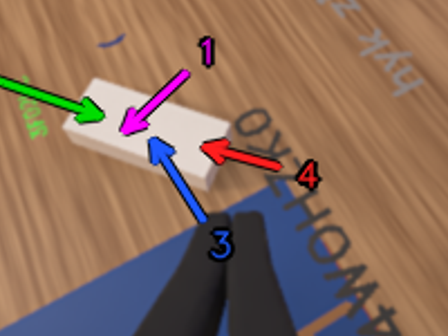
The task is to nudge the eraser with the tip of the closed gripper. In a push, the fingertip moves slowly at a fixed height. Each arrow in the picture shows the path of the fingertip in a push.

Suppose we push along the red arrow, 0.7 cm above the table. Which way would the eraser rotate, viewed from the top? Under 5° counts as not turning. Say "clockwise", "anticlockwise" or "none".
none
